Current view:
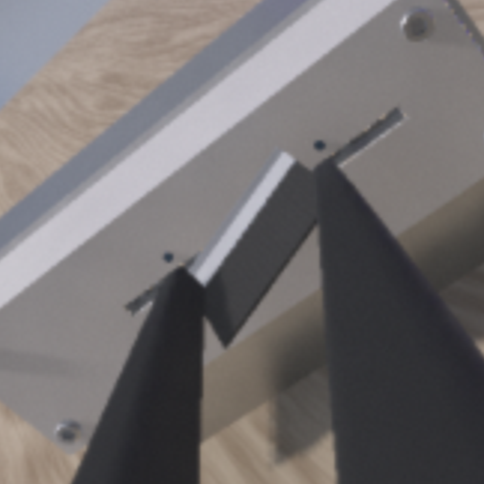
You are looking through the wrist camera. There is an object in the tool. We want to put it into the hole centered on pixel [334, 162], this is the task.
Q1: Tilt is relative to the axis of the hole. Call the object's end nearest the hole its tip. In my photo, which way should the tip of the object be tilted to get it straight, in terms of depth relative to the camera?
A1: Toward the camera
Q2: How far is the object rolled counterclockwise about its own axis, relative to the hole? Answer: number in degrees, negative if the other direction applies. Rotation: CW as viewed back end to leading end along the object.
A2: 11.5
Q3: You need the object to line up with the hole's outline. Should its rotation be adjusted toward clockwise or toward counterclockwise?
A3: It should be adjusted toward clockwise.
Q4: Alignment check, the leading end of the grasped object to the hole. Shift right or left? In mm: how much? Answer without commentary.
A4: Right, 18.4 mm
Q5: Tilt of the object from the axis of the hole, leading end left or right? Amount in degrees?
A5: Left, 16.6 degrees
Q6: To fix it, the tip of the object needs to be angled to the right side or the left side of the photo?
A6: It needs to be angled to the right side.
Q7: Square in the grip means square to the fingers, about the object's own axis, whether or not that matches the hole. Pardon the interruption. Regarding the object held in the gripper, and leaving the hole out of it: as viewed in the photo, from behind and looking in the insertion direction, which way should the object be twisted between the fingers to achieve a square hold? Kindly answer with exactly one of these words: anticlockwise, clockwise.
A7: clockwise
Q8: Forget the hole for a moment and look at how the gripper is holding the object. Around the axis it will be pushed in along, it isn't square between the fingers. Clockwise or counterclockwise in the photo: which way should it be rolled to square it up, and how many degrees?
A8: clockwise, 11.3 degrees
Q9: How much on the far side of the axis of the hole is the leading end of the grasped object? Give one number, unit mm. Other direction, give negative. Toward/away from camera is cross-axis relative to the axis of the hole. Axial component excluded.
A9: 3.7
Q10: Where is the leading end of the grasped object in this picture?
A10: (231, 215)
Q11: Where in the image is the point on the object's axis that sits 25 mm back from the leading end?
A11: (274, 262)
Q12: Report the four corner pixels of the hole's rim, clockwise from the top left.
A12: (266, 203), (397, 108), (405, 118), (274, 213)
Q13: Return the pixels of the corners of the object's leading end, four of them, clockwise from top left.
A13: (276, 146), (281, 150), (187, 281), (182, 278)
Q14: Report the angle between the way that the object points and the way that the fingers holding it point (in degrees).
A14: 19.6 degrees
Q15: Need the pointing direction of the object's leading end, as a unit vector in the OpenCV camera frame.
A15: [-0.28, -0.32, 0.91]
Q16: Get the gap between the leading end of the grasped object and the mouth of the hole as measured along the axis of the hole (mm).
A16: 10.3 mm
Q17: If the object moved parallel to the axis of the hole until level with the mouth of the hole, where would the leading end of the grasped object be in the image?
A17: (232, 187)
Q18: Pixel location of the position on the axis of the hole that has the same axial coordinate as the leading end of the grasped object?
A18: (339, 188)
